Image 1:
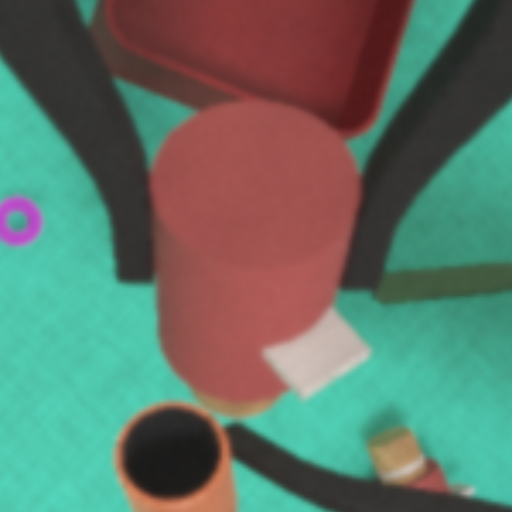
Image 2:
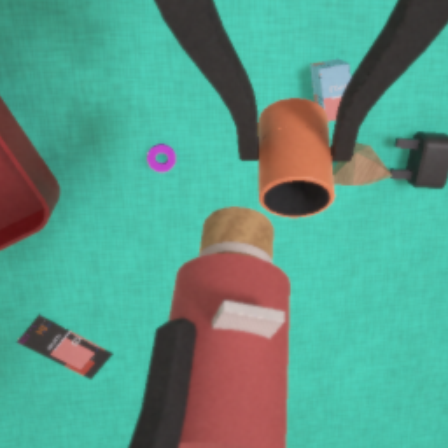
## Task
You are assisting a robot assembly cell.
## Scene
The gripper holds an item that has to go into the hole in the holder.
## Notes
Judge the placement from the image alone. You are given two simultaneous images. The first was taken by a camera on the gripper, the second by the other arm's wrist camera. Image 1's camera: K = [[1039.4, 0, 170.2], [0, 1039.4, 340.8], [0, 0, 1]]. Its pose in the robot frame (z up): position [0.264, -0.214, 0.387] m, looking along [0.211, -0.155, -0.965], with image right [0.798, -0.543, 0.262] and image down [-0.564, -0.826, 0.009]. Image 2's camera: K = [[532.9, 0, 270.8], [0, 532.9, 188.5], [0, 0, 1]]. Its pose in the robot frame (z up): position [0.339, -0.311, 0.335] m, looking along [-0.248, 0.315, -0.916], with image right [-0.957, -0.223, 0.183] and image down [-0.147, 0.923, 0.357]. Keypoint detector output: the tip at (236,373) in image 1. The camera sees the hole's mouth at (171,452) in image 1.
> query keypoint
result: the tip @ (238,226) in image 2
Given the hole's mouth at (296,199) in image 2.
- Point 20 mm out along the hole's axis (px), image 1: (157,406)
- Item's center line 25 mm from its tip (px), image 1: (243,302)
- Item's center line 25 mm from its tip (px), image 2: (230,313)
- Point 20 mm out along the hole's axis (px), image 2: (299,262)
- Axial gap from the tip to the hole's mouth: 11 mm
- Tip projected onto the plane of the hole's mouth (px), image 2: (239,191)
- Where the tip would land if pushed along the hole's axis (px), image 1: (239,400)
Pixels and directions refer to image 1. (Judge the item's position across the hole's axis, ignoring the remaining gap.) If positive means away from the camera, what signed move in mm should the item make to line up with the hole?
-8 mm
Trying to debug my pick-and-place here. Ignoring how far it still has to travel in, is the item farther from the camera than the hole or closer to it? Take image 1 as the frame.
Farther
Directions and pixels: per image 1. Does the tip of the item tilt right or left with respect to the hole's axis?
Left
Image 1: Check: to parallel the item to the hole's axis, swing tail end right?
No
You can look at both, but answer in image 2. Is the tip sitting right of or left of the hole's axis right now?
Left
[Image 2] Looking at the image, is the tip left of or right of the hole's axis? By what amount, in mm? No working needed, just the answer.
Left, 16 mm
